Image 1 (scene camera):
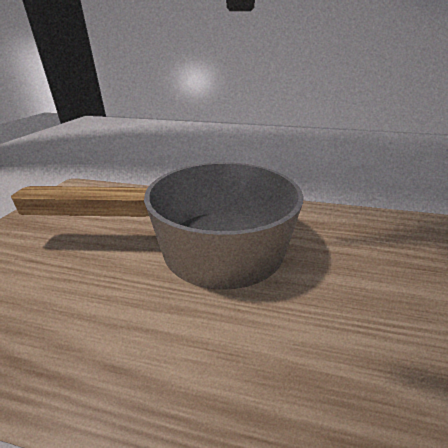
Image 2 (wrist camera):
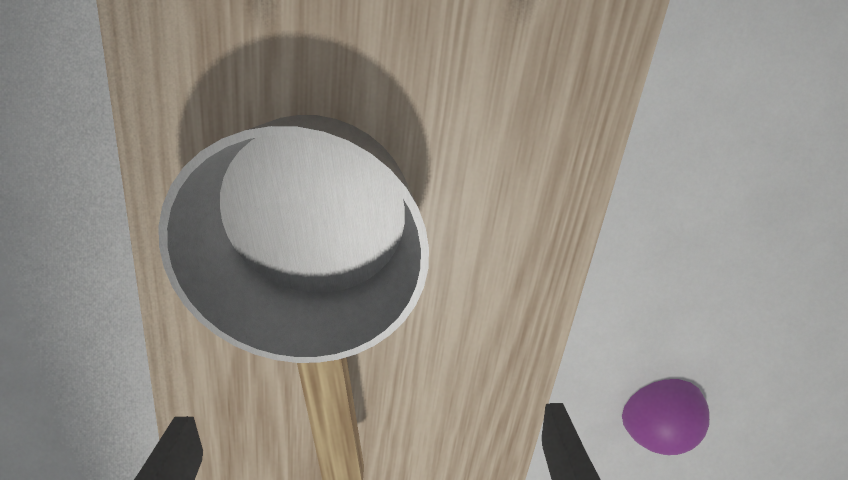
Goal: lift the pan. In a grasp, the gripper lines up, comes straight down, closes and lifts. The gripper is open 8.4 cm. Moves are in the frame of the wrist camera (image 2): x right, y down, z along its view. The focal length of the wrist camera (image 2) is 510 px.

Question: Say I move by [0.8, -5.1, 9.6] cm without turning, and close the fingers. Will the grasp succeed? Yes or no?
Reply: No

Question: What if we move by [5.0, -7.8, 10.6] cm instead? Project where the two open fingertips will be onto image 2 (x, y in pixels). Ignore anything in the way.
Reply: [413, 171] and [598, 167]

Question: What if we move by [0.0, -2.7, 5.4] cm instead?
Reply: [267, 298] and [507, 291]

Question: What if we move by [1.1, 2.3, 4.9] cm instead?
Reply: [296, 445] and [542, 436]
